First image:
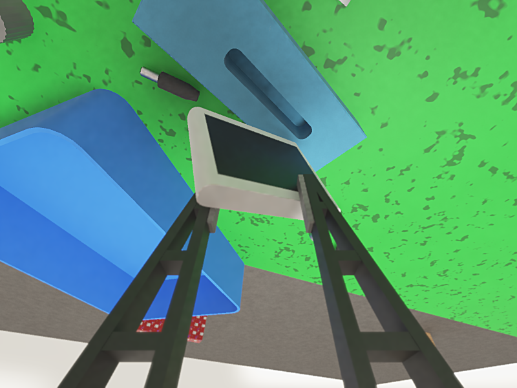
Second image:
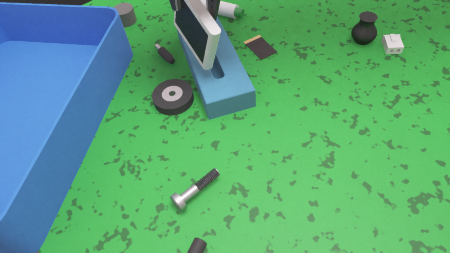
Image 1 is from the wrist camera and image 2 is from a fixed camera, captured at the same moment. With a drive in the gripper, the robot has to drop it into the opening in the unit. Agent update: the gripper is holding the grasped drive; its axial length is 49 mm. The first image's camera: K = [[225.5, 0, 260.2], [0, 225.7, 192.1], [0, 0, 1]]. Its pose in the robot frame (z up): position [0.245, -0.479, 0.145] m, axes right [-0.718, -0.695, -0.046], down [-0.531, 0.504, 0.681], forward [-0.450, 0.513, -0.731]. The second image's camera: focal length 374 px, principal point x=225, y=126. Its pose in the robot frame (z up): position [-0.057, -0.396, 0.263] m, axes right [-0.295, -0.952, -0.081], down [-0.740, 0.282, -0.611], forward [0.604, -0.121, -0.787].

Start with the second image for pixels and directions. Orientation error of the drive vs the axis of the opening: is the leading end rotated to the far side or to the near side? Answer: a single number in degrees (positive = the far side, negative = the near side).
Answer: +14
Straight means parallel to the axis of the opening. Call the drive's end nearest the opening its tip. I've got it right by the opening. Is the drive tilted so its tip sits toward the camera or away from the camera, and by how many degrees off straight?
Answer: Tip away from the camera, 14°
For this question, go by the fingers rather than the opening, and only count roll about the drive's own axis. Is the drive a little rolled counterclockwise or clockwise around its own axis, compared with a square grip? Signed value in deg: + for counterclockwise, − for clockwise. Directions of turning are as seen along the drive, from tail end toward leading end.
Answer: -30
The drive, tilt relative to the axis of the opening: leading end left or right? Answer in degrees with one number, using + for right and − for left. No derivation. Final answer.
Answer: -12
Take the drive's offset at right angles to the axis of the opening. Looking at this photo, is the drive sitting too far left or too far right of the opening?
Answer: It's sitting too far left.
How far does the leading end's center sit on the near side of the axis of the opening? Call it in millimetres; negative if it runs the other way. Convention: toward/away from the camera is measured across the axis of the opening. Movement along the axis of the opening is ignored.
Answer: +1.4
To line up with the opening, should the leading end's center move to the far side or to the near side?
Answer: Far side
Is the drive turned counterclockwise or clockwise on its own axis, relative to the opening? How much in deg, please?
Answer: Counterclockwise, 15°
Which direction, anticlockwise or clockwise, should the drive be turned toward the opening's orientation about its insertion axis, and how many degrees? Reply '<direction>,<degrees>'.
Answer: clockwise,15
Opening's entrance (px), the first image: x=272, y=99
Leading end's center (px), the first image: x=248, y=135
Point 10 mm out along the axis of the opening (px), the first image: x=272, y=107
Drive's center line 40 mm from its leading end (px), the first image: x=273, y=190
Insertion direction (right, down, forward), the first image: [0.05, -0.68, 0.73]
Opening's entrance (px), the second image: x=211, y=57
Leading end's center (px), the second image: x=192, y=44
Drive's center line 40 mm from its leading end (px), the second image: x=197, y=13
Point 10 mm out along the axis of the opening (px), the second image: x=210, y=49
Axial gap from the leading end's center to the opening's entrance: 20.1 mm
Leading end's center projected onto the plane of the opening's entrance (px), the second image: x=196, y=60
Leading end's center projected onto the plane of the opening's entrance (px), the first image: x=251, y=117
